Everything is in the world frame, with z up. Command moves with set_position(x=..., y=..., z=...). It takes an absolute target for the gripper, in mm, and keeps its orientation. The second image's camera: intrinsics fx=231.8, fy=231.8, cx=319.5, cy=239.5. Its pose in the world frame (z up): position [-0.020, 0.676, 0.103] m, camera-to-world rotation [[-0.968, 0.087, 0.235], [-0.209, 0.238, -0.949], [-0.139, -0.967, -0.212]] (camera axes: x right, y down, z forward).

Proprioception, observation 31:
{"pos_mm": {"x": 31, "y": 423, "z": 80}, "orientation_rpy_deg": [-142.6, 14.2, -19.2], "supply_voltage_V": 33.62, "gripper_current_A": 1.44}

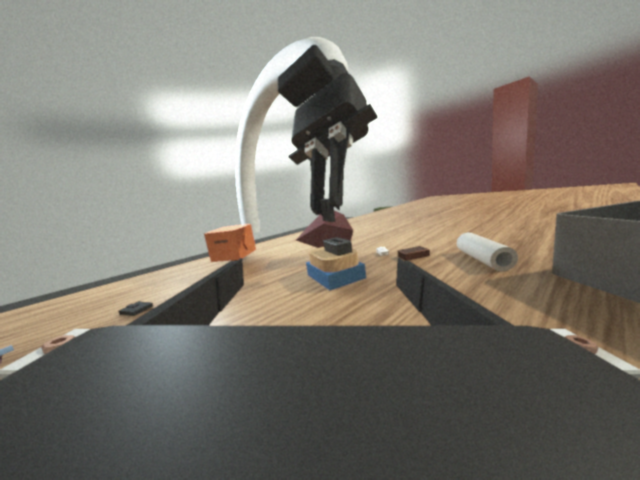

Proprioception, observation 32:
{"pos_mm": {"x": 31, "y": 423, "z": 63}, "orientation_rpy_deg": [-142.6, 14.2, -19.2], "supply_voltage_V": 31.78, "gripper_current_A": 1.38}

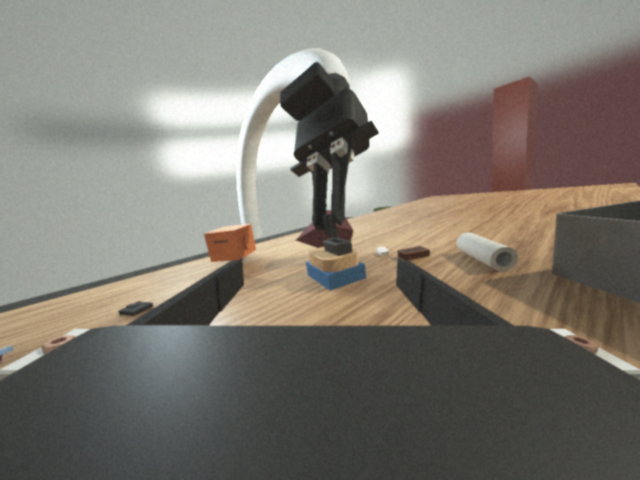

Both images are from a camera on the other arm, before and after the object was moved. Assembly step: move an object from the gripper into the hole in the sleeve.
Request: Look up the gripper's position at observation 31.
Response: {"x": 31, "y": 423, "z": 80}
